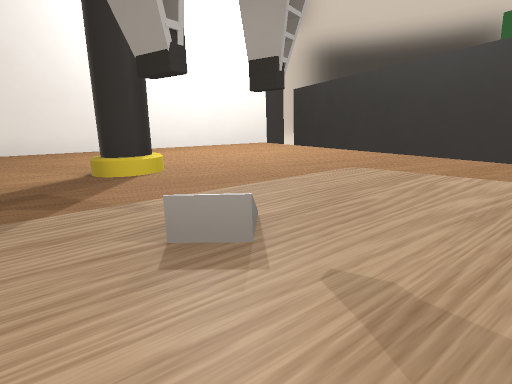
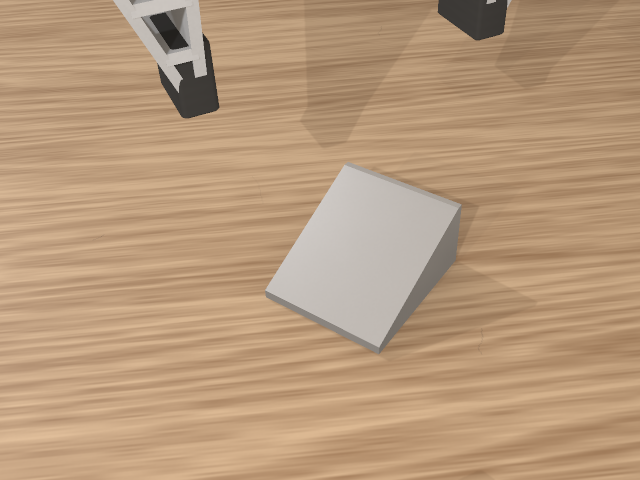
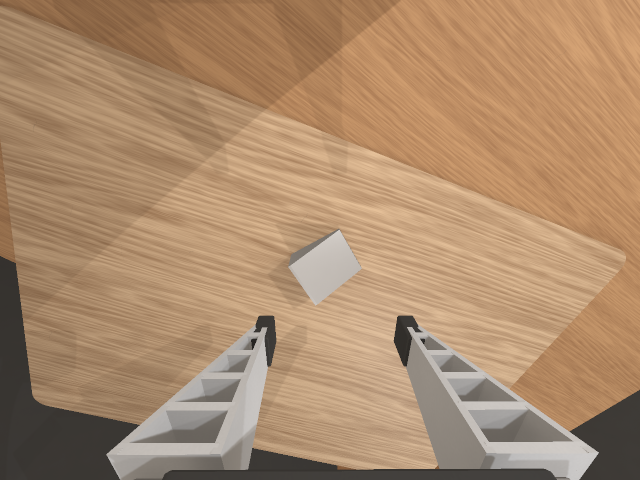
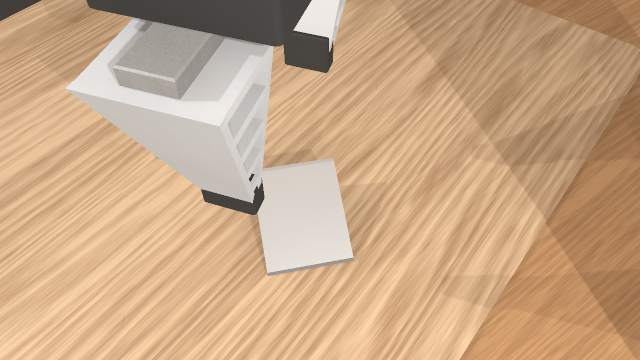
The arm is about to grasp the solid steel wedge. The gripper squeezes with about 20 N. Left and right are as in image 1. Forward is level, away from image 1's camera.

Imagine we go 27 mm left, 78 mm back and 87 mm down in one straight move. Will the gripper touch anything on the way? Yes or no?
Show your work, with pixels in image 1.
Path of the gripper's tip: (225, 84) to (126, 354)
Height above the table: 73 mm to -14 mm
After 70 mm, a finger hits the solid steel wedge at (249, 194).
Answer: Yes
